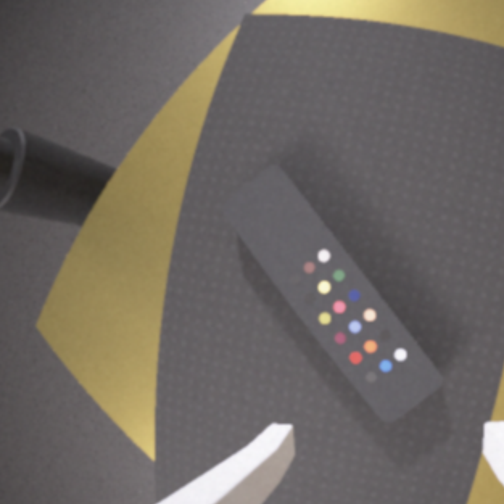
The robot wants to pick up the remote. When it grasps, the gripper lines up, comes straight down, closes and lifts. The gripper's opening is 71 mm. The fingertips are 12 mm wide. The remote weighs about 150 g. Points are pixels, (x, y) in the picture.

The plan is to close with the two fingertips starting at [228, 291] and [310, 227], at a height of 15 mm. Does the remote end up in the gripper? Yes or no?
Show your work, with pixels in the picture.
Way in: a finger hits the remote at [324, 225].
Answer: No
